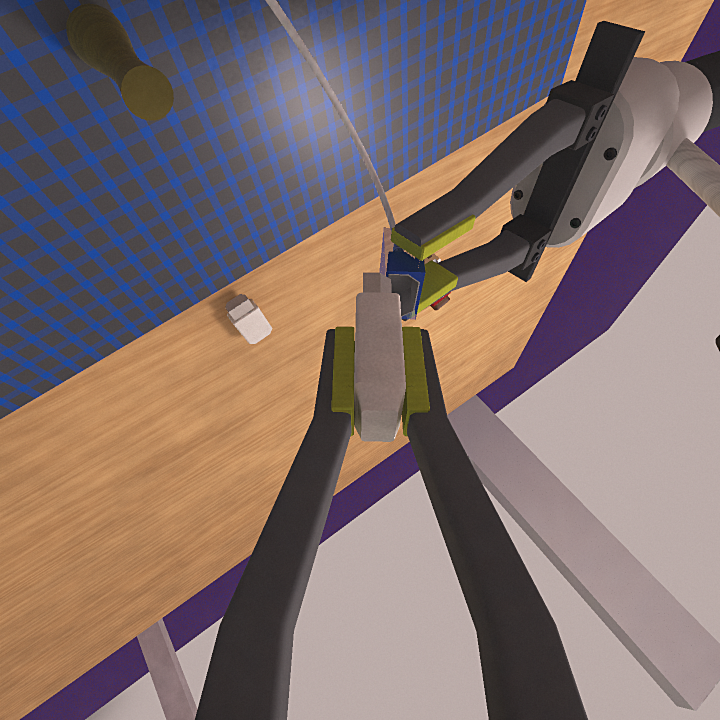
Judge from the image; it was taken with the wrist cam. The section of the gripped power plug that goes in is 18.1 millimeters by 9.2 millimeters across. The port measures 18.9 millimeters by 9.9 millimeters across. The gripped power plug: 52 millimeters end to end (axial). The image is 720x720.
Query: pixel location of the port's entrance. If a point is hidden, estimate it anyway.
(401, 296)
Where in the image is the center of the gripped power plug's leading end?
(376, 293)
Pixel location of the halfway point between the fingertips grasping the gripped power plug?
(376, 342)
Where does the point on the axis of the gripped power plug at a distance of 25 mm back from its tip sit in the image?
(377, 349)
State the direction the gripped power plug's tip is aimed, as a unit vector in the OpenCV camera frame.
[0.01, -0.78, 0.62]
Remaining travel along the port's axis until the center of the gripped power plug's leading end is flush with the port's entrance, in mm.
1 mm
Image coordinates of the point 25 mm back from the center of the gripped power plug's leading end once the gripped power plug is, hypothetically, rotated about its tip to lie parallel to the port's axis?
(377, 349)
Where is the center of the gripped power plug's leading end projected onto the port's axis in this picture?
(401, 298)
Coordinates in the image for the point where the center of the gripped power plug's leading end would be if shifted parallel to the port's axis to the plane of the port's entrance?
(376, 291)
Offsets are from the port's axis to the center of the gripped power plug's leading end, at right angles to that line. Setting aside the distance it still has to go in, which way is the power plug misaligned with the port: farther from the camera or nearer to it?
Nearer
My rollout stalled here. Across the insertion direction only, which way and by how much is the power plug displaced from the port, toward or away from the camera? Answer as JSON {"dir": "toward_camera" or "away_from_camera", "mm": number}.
{"dir": "toward_camera", "mm": 3}
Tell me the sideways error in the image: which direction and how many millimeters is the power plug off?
Left, 9 mm
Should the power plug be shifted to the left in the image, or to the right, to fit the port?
It should be shifted to the right.
